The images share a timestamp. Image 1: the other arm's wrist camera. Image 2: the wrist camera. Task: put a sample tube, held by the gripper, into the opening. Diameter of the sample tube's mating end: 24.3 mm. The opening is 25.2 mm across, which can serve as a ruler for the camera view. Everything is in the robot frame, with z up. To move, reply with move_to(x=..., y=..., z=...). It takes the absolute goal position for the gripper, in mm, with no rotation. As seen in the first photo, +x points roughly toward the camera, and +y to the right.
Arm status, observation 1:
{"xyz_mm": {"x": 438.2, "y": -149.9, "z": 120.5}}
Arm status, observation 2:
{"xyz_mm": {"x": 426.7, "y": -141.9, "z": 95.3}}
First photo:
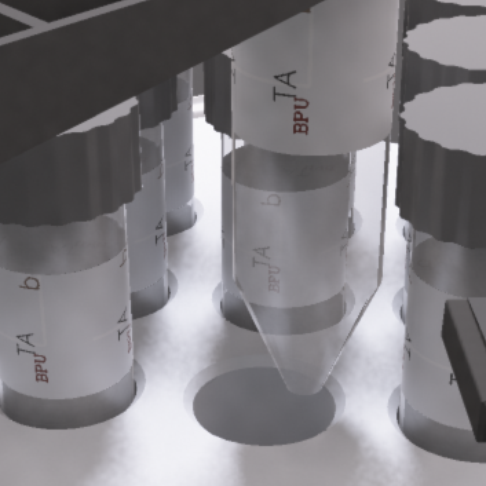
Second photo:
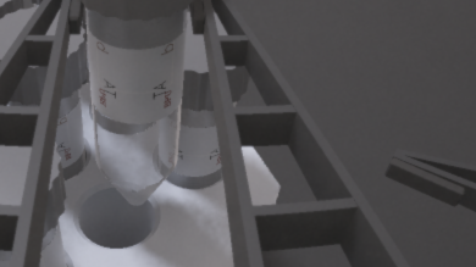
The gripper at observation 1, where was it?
{"x": 438.2, "y": -149.9, "z": 120.5}
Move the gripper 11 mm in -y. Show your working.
Now at {"x": 426.7, "y": -141.9, "z": 95.3}
Move by {"x": 0.0, "y": -11.0, "z": 0.0}
x: 426.7 + 0.0 = 426.7
y: -141.9 - 11.0 = -152.9
z: 95.3 + 0.0 = 95.3
=> move_to(x=426.7, y=-152.9, z=95.3)
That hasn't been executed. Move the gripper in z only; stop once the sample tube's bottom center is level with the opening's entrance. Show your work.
Now at {"x": 426.7, "y": -141.9, "z": 95.3}
Move by {"x": 0.0, "y": 0.0, "z": -4.3}
x: 426.7 + 0.0 = 426.7
y: -141.9 + 0.0 = -141.9
z: 95.3 - 4.3 = 91.0
=> move_to(x=426.7, y=-141.9, z=91.0)
